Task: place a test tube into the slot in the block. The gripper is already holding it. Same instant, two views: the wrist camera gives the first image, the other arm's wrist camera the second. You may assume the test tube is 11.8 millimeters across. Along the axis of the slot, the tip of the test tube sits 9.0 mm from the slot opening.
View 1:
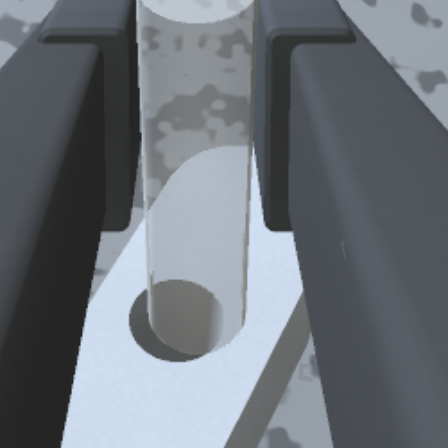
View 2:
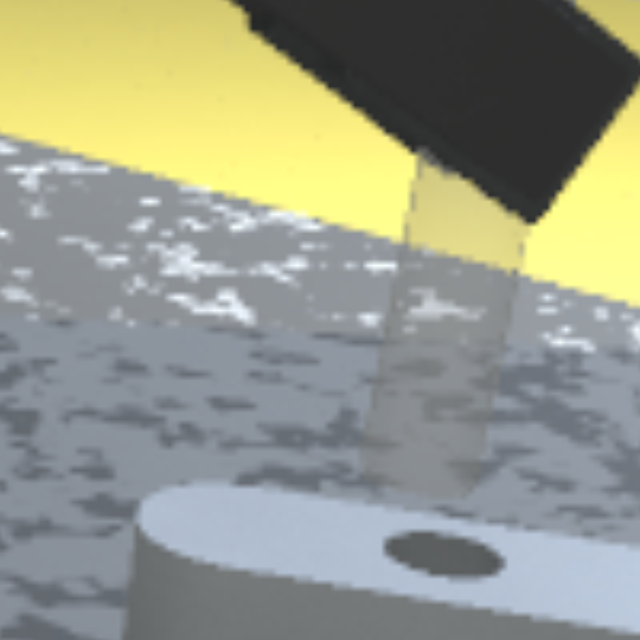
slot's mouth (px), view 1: (176, 319)
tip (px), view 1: (197, 317)
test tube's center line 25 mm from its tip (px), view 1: (197, 177)
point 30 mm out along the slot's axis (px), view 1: (186, 173)
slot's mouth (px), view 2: (444, 554)
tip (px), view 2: (416, 480)
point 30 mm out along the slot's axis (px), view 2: (488, 275)
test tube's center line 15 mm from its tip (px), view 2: (444, 337)
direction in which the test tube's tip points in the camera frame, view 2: [-0.16, 0.95, 0.27]
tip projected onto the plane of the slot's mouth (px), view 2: (403, 563)
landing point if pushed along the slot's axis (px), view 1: (193, 356)
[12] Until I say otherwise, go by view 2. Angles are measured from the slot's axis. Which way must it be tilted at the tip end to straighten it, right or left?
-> right
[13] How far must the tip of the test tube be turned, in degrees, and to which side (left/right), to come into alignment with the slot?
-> 2 degrees, right
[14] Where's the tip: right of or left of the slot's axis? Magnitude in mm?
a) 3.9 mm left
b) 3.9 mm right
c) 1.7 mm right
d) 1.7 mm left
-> a
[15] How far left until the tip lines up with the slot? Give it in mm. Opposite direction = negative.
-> -3.9
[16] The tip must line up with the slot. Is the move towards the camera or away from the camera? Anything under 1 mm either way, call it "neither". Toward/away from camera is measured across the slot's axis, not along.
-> away
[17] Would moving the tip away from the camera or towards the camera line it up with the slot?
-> away
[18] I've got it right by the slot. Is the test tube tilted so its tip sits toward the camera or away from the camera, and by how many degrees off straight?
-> Tip toward the camera, 4°
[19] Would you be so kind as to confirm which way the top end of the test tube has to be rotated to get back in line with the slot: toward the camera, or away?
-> Toward
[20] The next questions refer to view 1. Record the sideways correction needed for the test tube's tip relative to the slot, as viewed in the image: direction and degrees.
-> Left, 3°
